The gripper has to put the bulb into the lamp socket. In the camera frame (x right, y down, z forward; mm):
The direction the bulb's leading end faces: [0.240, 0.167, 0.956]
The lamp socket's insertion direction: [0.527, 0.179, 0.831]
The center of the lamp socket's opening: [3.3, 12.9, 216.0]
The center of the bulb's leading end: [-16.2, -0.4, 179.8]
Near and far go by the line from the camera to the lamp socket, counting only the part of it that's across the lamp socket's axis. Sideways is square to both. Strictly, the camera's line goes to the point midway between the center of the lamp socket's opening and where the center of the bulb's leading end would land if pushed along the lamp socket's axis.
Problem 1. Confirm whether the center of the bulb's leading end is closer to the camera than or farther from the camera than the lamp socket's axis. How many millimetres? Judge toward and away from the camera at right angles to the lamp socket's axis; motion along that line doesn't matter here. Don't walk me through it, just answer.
closer, 1.7 mm
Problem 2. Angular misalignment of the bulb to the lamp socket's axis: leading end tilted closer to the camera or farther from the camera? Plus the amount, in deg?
farther, 18°
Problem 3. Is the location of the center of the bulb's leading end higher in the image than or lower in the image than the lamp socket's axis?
higher
